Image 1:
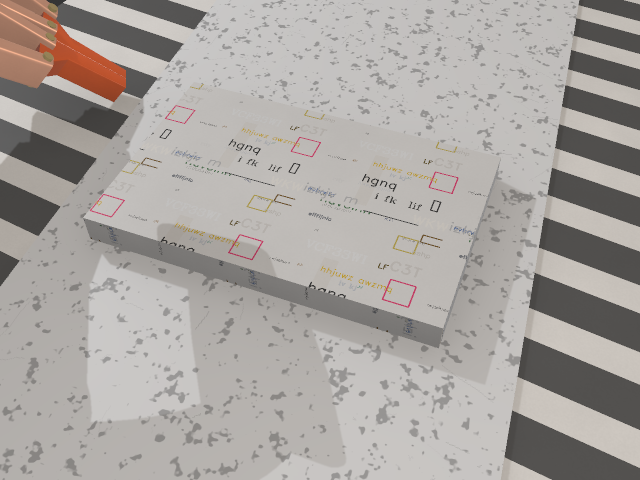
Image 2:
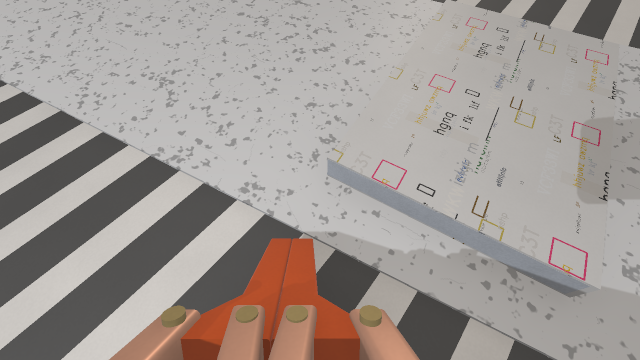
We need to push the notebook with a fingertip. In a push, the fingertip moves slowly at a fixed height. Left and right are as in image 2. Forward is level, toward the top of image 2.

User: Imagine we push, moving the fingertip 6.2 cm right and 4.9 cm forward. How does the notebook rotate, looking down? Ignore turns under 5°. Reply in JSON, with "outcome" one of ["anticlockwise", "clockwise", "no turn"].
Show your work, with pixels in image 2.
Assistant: The push goes from (292, 253) to (436, 145).
In image 2, it goes mostly right.
The center of mass is at (489, 102).
The push's line passes through the center of mass.
Pushing right, through the center of mass, slides it with almost no turn.
Answer: {"outcome": "no turn"}

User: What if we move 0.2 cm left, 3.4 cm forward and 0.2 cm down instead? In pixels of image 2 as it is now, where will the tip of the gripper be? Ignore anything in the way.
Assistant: (291, 177)
